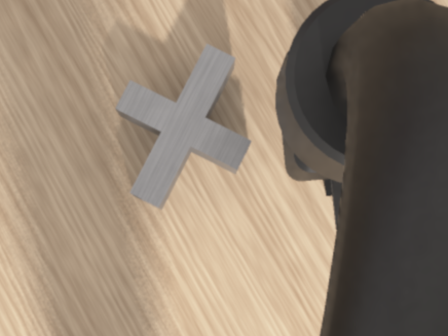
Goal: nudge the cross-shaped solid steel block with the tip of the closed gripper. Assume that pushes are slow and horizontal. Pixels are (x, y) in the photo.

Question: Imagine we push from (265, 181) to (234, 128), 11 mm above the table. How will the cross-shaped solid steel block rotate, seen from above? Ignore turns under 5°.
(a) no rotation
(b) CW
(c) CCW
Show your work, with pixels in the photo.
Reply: In the photo, it goes mostly up.
The center of mass is at (183, 128).
The push's line passes right of the center of mass.
Pushing up, right of the center of mass, turns it counterclockwise.
Answer: c
